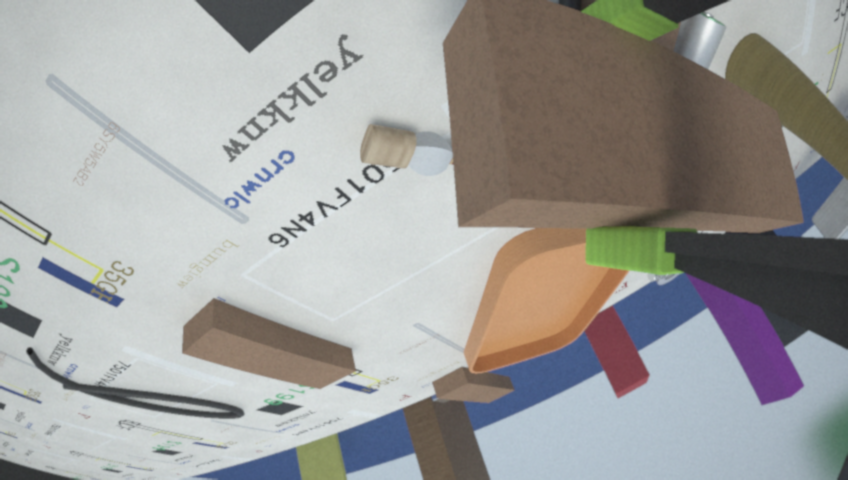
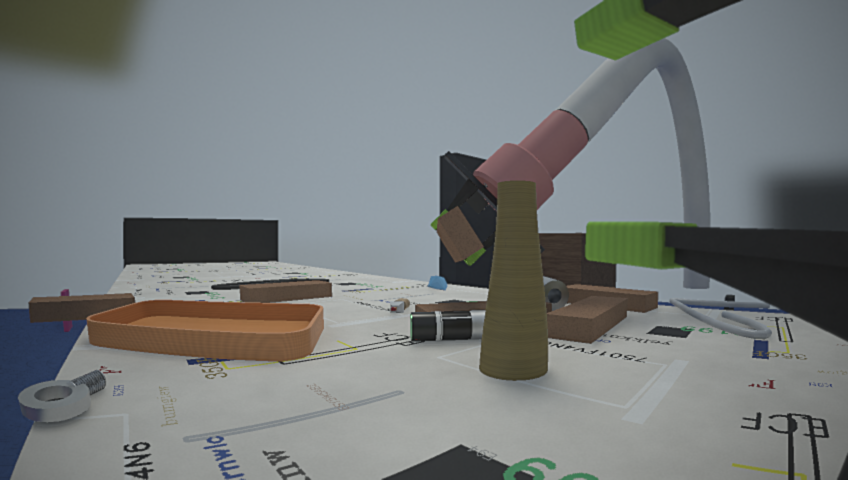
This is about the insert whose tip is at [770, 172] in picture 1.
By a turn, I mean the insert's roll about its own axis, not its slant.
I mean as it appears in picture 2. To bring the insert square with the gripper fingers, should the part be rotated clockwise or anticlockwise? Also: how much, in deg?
12° anticlockwise
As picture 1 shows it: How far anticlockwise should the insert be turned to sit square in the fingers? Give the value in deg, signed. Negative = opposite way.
-12
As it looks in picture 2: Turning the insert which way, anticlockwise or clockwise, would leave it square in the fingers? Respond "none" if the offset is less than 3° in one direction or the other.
Anticlockwise
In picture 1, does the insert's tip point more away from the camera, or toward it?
Away
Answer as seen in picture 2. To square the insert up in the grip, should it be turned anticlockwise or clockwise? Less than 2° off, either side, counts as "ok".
Anticlockwise
